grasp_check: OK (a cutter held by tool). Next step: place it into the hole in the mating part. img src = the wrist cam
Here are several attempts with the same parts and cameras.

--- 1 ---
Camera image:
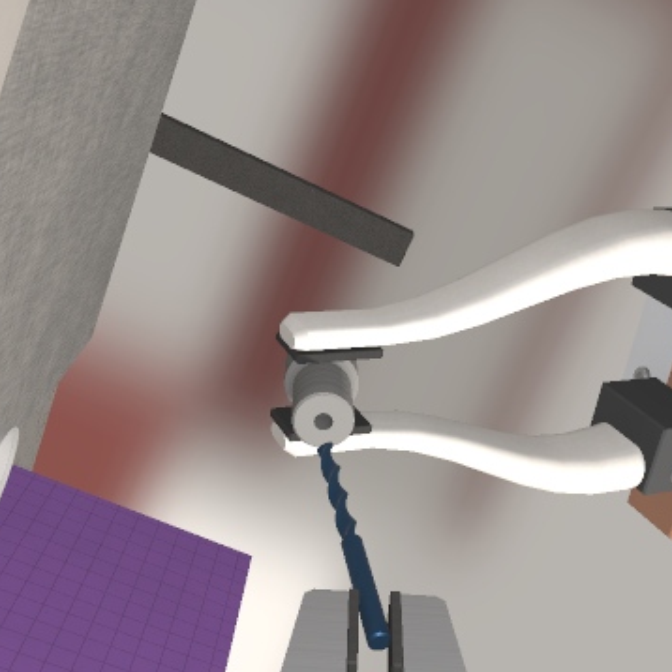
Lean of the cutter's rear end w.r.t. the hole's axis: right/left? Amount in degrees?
7° right

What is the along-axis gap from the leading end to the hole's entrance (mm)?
11.9

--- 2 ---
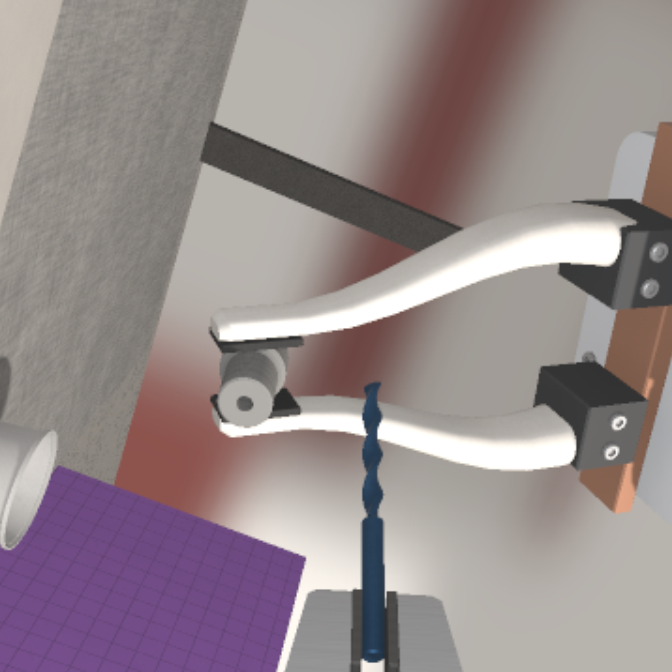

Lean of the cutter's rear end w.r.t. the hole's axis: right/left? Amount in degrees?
3° right

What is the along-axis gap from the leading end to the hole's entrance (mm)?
34.0

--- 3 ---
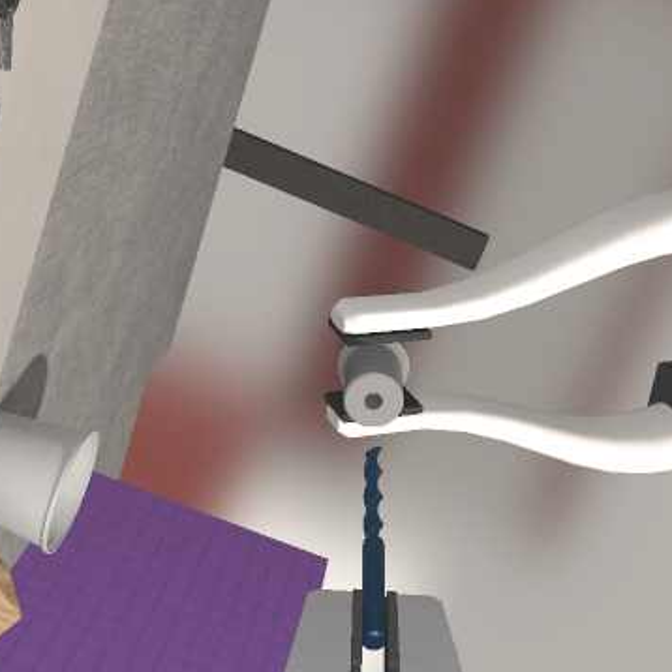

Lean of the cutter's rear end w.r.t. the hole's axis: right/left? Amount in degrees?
0°

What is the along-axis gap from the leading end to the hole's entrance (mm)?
18.5

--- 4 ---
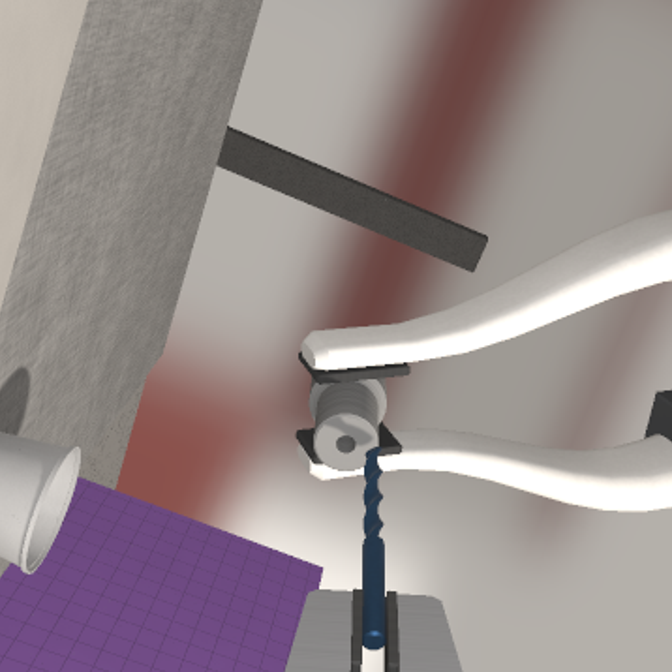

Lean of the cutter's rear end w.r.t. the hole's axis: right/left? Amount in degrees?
0°

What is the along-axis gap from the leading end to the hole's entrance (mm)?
2.0

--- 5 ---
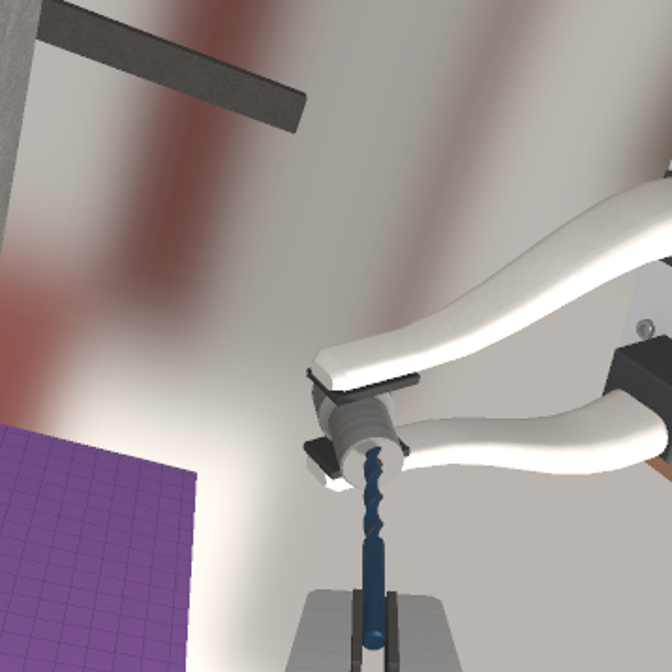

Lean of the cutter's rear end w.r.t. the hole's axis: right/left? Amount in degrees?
8° left

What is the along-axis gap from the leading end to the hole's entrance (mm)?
0.4

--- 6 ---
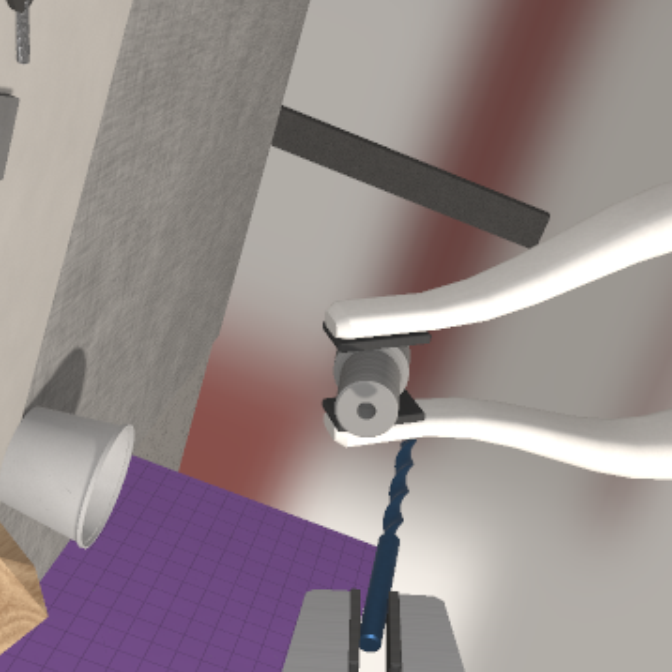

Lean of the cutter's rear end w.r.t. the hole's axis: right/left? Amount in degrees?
4° left

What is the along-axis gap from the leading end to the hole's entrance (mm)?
9.1

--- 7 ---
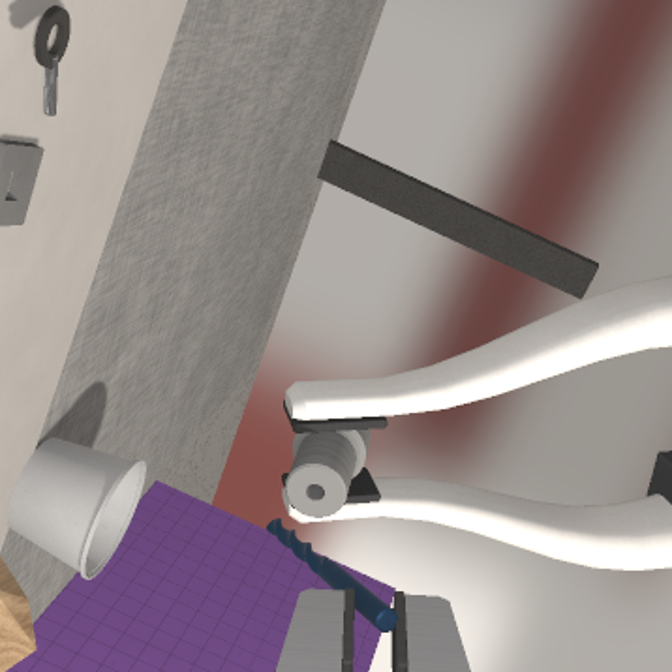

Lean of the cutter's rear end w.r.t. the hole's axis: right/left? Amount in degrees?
22° right

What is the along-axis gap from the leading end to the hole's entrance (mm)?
8.7

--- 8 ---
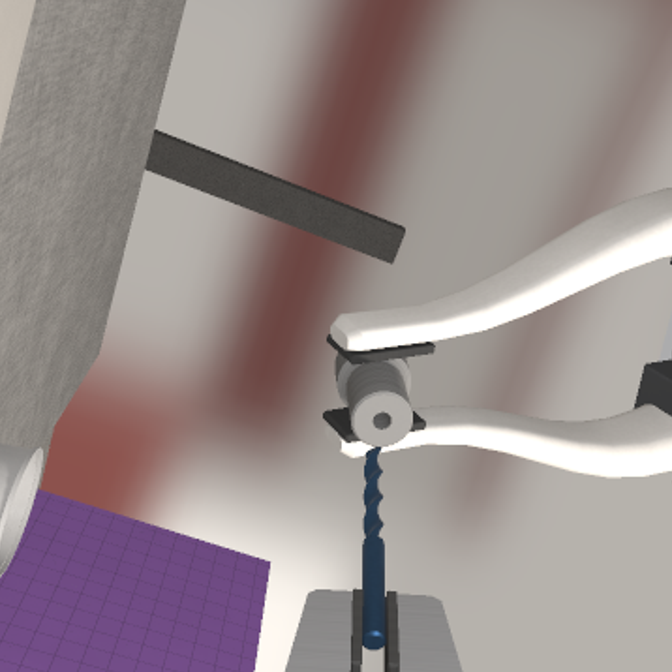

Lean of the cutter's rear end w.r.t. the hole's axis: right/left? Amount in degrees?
5° left

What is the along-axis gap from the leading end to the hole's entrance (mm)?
10.8
